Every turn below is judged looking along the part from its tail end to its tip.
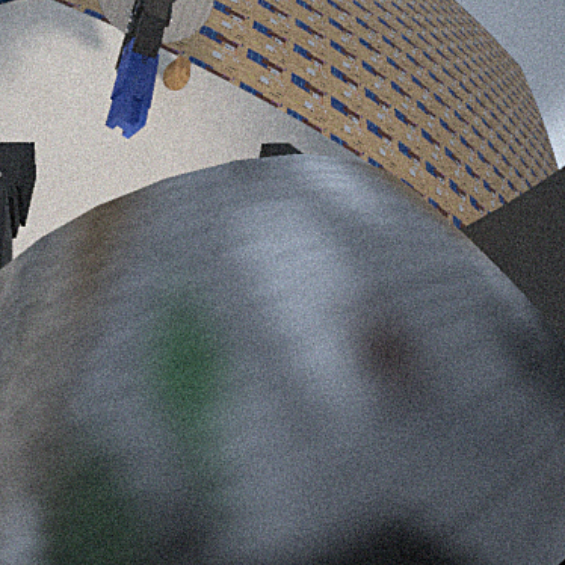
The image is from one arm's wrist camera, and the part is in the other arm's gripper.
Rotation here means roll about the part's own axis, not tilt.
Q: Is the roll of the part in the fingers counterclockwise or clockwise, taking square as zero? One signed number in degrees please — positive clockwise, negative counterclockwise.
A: -21
